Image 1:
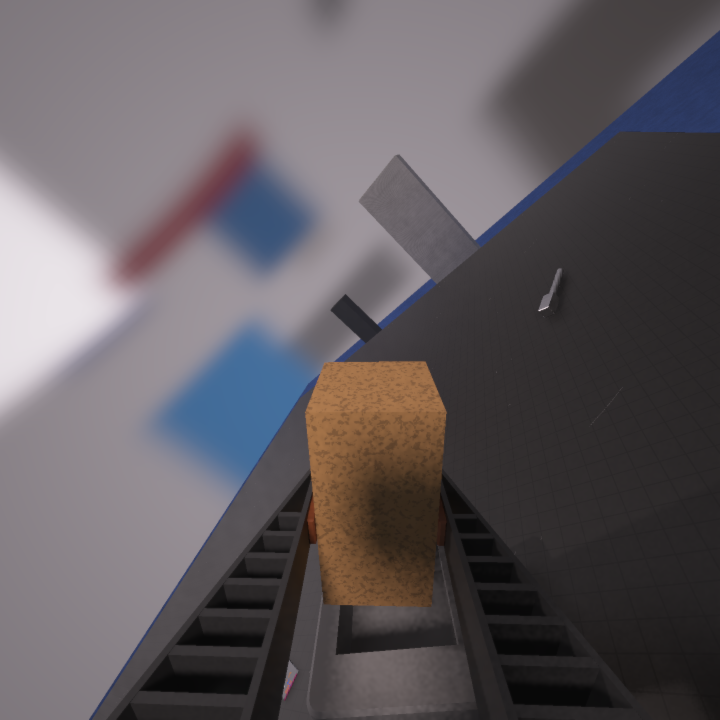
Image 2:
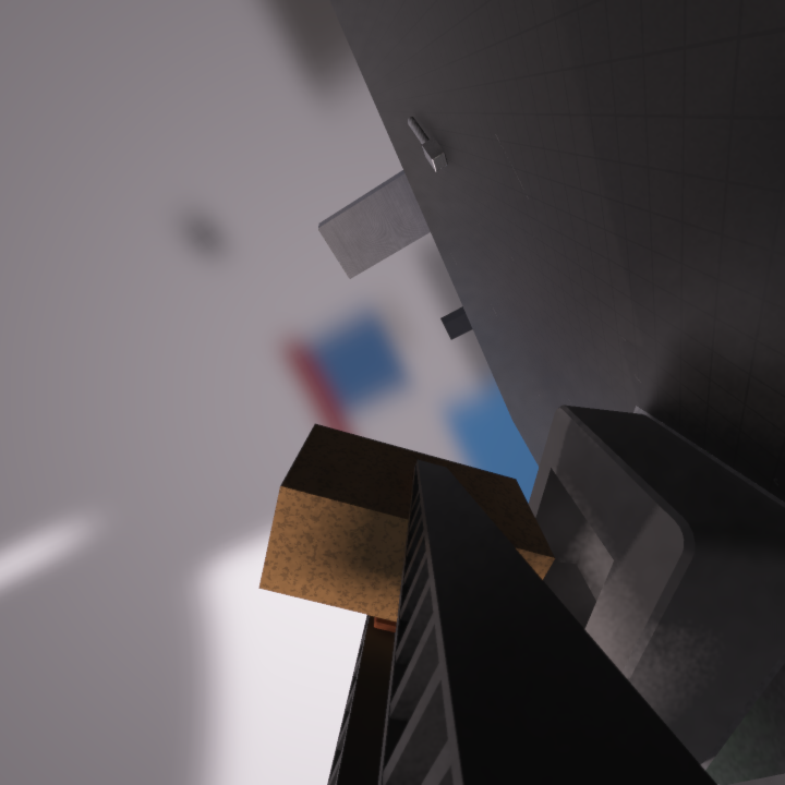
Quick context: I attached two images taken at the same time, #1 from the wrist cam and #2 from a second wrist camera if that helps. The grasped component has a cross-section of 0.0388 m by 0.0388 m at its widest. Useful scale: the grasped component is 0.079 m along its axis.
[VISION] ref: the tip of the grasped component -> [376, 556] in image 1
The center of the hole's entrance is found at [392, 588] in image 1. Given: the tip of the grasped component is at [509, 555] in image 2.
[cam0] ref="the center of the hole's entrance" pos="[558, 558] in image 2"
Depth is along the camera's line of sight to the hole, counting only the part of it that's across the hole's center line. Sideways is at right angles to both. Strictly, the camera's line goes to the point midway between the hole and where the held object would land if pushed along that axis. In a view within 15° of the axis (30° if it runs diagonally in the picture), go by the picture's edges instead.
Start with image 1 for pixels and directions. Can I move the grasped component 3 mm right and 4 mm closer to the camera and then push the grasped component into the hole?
No. Tilt the grasped component's back end 10° left and 3° farther from the camera, pivoting on its tip. Then make that move, and guide it straight in.
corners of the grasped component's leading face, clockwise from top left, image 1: [335, 518], [417, 519], [431, 607], [323, 604]
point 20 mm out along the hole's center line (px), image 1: [384, 553]
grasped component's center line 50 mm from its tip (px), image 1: [375, 456]
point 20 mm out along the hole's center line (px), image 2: [499, 552]
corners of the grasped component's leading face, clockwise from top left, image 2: [516, 478], [555, 558], [502, 647], [479, 553]
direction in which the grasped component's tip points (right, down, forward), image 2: [0.96, 0.27, 0.06]
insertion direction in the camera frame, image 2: [0.99, 0.11, -0.01]
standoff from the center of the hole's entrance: 15 mm
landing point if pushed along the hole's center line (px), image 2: [551, 560]
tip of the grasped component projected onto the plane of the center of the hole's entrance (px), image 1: [382, 581]
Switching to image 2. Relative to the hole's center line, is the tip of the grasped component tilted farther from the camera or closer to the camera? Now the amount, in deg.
farther, 7°
